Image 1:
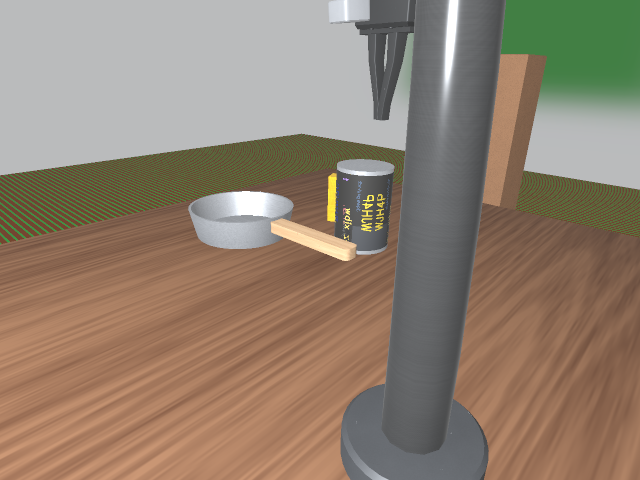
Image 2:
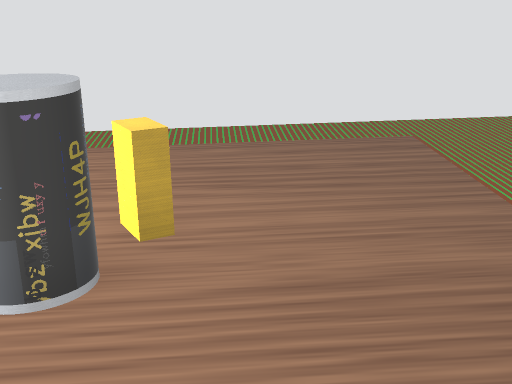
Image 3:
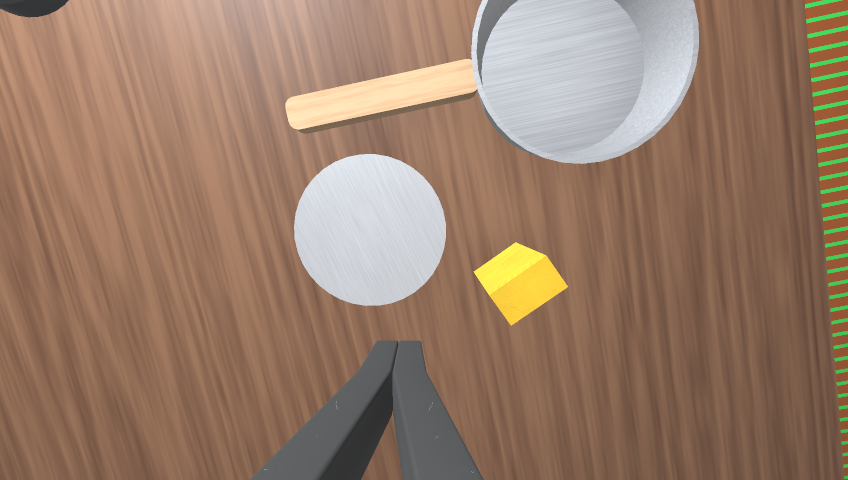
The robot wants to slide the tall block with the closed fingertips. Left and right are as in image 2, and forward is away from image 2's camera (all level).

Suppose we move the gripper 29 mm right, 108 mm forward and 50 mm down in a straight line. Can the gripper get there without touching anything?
Yes.
